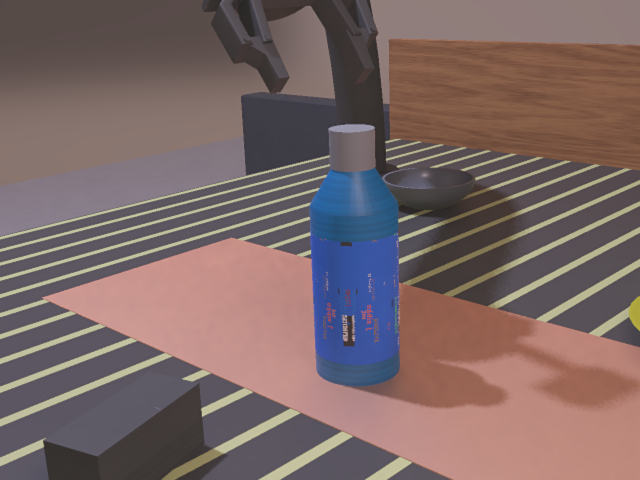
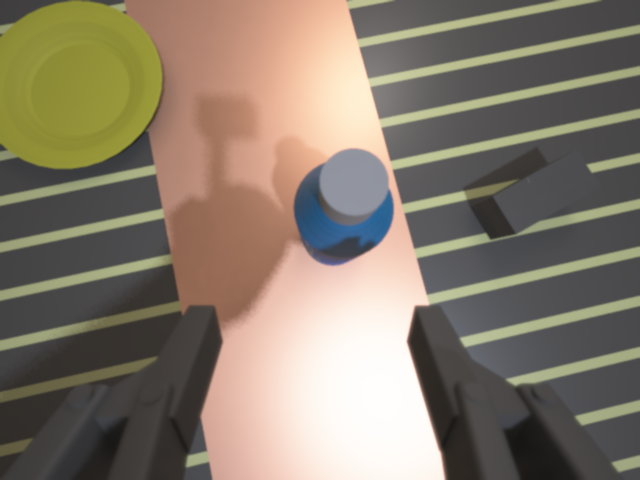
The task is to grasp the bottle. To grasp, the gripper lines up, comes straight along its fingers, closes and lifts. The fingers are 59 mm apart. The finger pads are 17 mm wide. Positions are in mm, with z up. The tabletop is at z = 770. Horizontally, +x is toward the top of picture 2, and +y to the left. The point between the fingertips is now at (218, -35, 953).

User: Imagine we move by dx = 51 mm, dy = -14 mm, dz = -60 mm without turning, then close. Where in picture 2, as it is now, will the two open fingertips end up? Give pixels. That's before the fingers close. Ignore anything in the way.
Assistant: (284, 206) and (399, 207)

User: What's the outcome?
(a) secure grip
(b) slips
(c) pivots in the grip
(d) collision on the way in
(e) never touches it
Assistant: a

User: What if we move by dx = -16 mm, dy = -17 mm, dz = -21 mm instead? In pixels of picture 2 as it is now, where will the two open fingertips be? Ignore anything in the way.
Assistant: (282, 359) and (441, 359)

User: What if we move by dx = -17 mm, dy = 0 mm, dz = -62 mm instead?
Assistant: (255, 342) and (374, 341)

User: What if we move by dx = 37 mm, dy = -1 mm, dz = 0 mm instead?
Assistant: (227, 206) and (410, 206)

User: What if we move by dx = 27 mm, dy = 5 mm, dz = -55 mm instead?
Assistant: (244, 252) and (365, 252)
